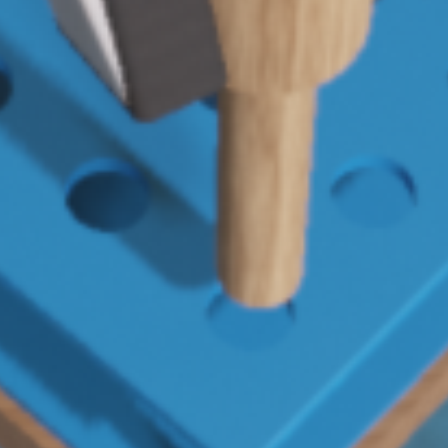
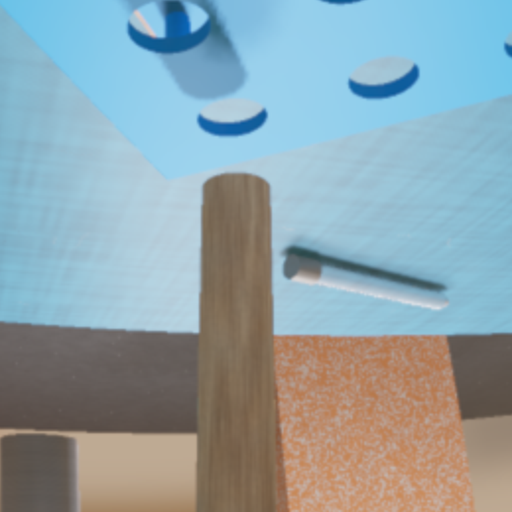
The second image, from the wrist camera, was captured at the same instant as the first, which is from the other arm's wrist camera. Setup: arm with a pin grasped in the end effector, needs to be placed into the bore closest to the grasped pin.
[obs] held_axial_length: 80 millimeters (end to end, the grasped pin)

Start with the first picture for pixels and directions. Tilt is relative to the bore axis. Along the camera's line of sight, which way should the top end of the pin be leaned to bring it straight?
Away from the camera
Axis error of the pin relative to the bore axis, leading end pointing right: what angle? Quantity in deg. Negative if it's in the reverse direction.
3.6
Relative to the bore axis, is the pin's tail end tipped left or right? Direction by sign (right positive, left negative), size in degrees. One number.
-3.6
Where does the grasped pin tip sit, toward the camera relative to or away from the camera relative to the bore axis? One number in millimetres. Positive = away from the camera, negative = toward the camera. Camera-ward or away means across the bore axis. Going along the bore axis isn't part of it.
-0.9
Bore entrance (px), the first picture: (249, 311)
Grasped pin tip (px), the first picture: (259, 269)
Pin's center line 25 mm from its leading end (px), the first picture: (263, 157)
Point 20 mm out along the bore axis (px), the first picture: (264, 225)
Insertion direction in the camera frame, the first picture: [-0.06, 0.42, 0.90]
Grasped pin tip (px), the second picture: (236, 188)
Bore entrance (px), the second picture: (232, 118)
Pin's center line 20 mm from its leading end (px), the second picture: (236, 319)
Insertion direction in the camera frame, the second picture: [-0.08, -0.85, 0.52]
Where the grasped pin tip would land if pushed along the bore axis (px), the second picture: (230, 121)
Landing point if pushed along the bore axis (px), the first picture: (250, 317)
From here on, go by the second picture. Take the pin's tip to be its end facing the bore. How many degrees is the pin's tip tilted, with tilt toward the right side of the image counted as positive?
4.5°
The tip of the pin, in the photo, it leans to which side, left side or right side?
right
